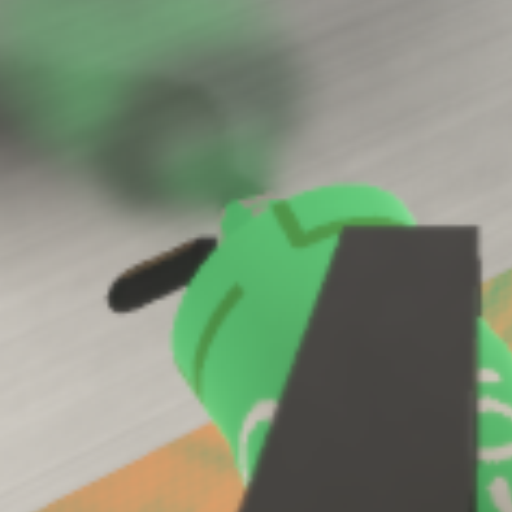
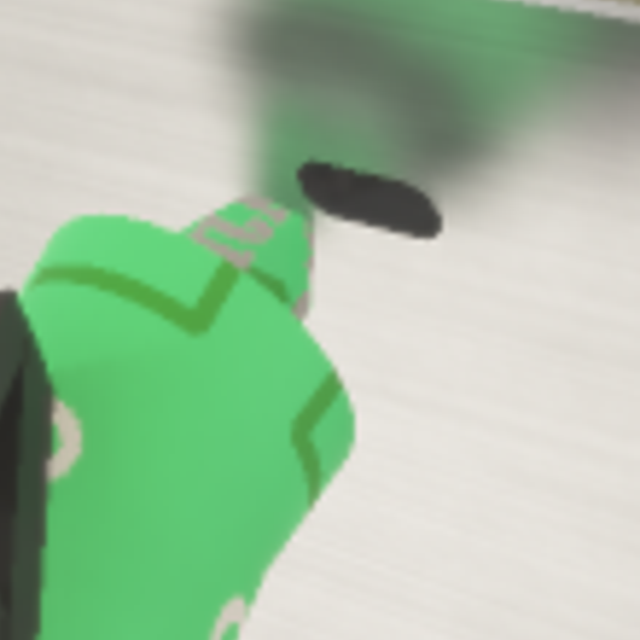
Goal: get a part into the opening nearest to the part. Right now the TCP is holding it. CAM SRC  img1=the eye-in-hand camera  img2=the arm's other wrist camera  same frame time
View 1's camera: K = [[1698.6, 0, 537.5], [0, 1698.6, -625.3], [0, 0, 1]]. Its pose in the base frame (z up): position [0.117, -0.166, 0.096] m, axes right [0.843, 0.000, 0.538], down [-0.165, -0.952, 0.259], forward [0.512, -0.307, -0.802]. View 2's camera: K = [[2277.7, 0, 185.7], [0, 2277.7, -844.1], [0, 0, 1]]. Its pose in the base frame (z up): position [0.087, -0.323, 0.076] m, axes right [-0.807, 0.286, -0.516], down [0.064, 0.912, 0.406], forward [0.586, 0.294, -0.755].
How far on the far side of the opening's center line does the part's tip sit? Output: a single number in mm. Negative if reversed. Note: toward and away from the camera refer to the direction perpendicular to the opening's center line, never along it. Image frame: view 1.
-0.4

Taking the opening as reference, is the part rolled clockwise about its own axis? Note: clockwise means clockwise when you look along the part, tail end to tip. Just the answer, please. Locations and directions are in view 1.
Yes

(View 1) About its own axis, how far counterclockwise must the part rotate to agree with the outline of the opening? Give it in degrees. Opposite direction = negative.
13

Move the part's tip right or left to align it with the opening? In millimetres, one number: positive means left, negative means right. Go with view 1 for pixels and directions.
5.9

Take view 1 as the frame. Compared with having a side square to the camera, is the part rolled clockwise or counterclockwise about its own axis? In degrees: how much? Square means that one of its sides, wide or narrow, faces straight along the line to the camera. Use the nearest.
34 degrees clockwise

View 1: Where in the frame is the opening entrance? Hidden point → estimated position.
[165, 274]

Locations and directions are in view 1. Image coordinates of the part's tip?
[248, 208]

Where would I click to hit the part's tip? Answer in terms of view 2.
[277, 216]

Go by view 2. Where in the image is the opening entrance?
[368, 200]

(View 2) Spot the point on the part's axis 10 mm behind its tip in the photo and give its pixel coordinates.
[162, 395]

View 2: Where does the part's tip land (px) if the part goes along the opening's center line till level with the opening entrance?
[279, 214]

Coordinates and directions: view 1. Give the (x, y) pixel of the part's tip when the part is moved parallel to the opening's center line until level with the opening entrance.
[247, 207]

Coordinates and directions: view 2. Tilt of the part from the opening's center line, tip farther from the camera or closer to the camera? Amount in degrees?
0 degrees
